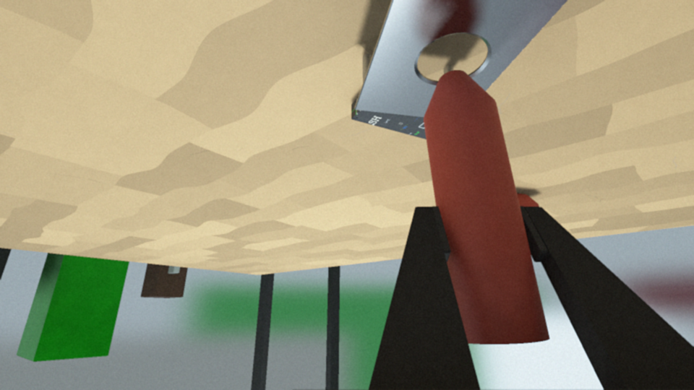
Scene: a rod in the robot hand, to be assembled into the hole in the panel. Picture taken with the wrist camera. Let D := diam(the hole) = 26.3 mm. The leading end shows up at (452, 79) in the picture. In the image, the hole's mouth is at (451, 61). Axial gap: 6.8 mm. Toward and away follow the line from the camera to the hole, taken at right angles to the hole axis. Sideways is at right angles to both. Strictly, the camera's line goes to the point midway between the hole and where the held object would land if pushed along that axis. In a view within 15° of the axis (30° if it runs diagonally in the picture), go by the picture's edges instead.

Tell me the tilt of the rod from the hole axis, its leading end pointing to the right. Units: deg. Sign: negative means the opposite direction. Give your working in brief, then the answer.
Leading end at (452, 79)
50 mm back along its center line: (475, 203)
If it were straight, that would be at (468, 202)
The difference has a component of 7.2 px to the right
At about 3.16 px/mm, that's 7.2 / 3.16 = 2.3 mm
Its back end leans asin(2.3 / 50) = 3° that way, so its leading end points to the left
So: -3
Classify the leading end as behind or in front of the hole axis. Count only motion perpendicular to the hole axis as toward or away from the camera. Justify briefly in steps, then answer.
Leading end at (452, 79), hole at (451, 61)
Gap along the axis ≈ 6.8 mm
Pushed straight in, it lands at (450, 64)
Its miss has a component of 2.5 px away from the viewer
Scale that way ≈ 1.72 px/mm
Offset = 2.5 / 1.72 = 1.5 mm
So: behind
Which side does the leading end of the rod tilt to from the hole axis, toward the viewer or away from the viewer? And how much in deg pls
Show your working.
If it were straight, the rod would be seen about 53° from end-on
It's seen about 55° from end-on
Its back end leans 55 - 53 = 2° away from the viewer, so its leading end points toward the viewer
So: toward, 2°
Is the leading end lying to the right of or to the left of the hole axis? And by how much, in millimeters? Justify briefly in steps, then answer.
Leading end at (452, 79), hole at (451, 61)
Gap along the axis ≈ 6.8 mm
Pushed straight in, it lands at (450, 64)
Its miss has a component of 1.5 px to the left
Scale that way ≈ 2.73 px/mm
Offset = 1.5 / 2.73 = 0.5 mm
So: left, 0.5 mm
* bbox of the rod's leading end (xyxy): [438, 69, 466, 87]
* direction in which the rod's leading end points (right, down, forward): [-0.06, -0.95, 0.32]
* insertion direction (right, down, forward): [0.00, -0.94, 0.34]
